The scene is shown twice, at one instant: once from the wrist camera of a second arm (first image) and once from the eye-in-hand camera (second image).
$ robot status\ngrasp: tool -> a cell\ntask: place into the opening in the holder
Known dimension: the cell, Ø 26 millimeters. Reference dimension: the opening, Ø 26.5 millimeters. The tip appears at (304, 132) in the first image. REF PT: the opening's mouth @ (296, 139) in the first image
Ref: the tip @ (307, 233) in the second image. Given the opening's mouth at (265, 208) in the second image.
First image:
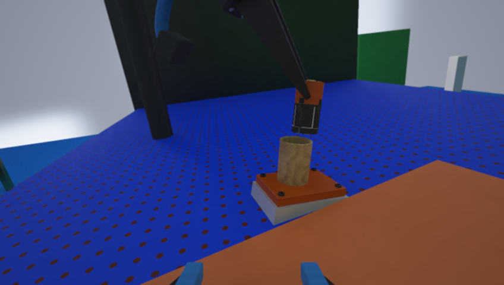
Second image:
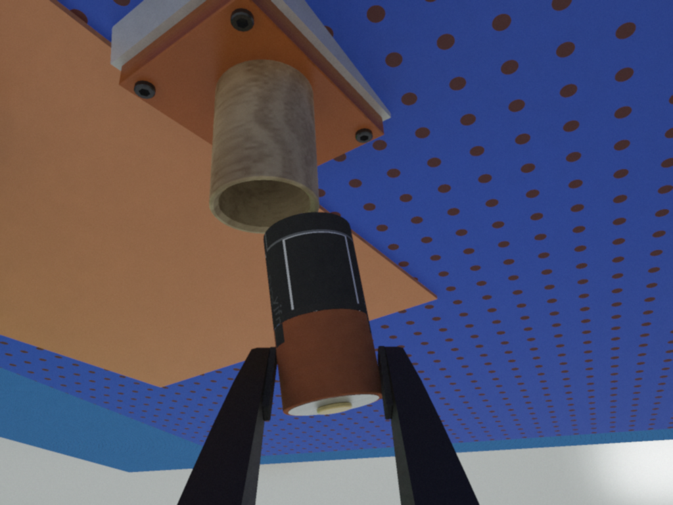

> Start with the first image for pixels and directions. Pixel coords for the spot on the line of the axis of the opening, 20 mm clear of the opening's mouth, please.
(298, 119)

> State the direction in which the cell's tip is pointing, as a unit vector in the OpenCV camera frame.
[-0.08, 0.98, 0.19]

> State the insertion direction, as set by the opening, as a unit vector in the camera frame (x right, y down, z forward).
[-0.04, 0.96, 0.28]

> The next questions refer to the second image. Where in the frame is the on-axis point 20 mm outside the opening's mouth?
(265, 271)

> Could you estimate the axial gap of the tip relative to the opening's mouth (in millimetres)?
5 mm

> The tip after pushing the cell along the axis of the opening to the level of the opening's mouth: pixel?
(306, 218)

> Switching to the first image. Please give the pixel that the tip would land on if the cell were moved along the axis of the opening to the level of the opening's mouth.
(303, 137)

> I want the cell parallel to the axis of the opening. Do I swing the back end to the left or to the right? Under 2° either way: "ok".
ok

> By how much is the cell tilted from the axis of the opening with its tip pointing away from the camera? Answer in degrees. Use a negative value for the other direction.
-6

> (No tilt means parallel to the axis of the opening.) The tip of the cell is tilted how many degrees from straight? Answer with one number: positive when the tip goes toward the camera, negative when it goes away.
+6°

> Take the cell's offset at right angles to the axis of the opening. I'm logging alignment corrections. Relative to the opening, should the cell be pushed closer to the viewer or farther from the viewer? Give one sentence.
It should be pushed closer to the viewer.

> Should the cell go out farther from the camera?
No
